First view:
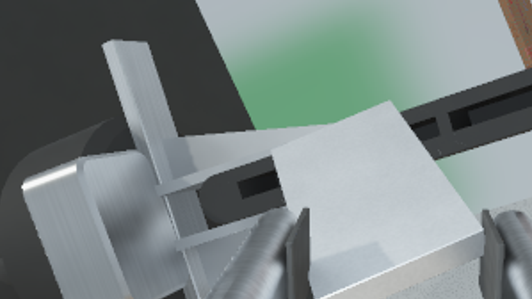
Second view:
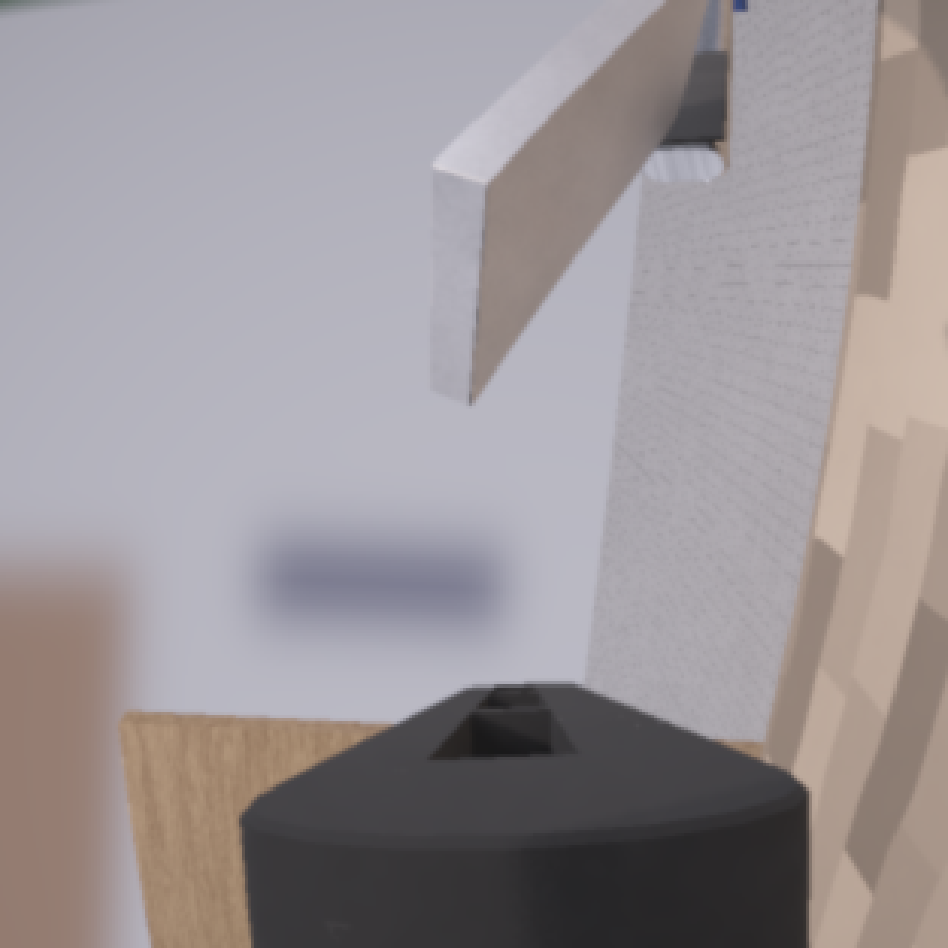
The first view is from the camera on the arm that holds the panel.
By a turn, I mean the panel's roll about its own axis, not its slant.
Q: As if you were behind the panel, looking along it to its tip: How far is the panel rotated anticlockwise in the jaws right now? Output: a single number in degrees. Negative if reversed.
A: 19
